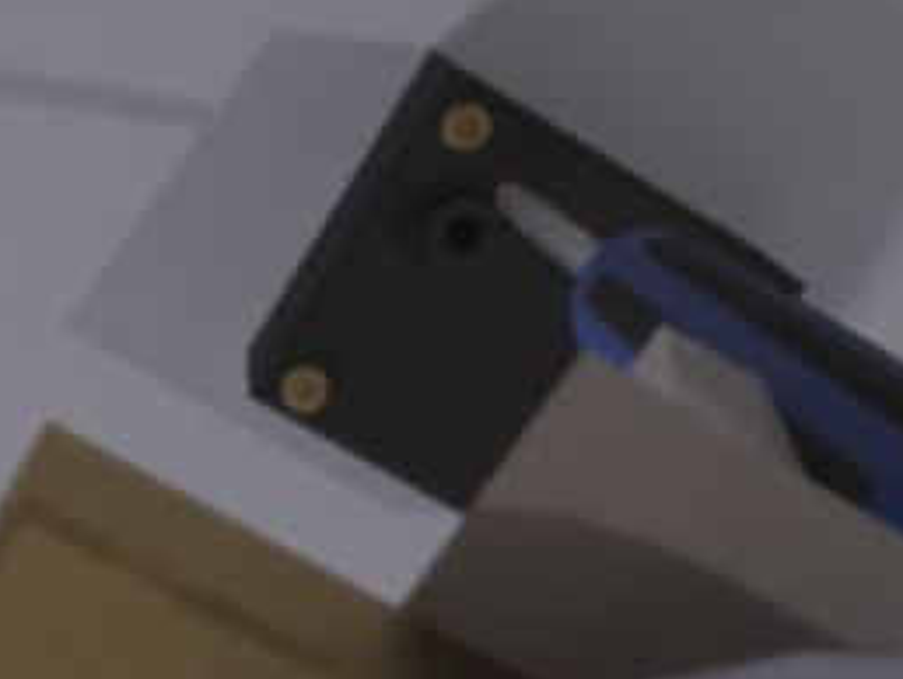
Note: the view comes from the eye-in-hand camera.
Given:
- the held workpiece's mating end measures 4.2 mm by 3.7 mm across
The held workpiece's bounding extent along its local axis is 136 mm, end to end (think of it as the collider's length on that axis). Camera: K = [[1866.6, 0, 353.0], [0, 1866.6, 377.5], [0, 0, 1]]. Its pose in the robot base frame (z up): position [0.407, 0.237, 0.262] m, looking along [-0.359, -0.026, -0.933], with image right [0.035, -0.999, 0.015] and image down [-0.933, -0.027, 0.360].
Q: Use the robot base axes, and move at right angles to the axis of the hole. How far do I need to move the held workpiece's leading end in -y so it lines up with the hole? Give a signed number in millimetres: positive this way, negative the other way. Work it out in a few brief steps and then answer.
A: Move right ≈ -4.4 mm, along [0.03, -1.00, -0.05]
Move down in the image ≈ 6.4 mm, along [-1.00, -0.03, 0.09]
y: -4.4 × -1.0 + 6.4 × -0.03 = 4.2 mm
So: -4.2
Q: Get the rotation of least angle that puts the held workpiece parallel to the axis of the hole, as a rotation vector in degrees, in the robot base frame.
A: [-3, -2, 0]
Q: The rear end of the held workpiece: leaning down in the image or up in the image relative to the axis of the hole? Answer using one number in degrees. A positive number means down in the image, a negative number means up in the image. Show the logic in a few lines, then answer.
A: Tip at x=510, y=197
50 mm back along its center line: x=610, y=276
If it were straight, that would be at x=586, y=291
The difference has a component of 14.8 px up in the image
At about 9.98 px/mm, that's 14.8 / 9.98 = 1.5 mm
Its rear end leans asin(1.5 / 50) = 2° that way, so its tip points down in the image
So: -2
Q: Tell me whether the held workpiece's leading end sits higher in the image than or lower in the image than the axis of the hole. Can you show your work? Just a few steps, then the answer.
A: Tip at x=510, y=197, hole at x=464, y=233
Gap along the axis ≈ 9.5 mm
Pushed straight in, it lands at x=499, y=184
Its miss has a component of 48.9 px up in the image
Scale that way ≈ 7.66 px/mm
Offset = 48.9 / 7.66 = 6.4 mm
So: Higher
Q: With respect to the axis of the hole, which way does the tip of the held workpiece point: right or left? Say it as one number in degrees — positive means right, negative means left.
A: -3
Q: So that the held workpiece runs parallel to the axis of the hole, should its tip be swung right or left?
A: Right
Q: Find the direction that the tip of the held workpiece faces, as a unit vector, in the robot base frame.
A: [-0.12, 0.10, -0.99]
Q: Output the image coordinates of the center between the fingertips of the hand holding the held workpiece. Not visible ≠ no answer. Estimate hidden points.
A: x=830, y=466
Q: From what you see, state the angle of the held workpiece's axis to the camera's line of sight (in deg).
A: 14°
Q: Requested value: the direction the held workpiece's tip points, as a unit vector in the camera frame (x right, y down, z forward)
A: [-0.11, -0.25, 0.96]
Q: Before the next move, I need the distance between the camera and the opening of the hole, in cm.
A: 24.2 cm
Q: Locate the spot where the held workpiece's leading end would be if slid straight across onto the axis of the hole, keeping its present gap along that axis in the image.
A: x=473, y=248
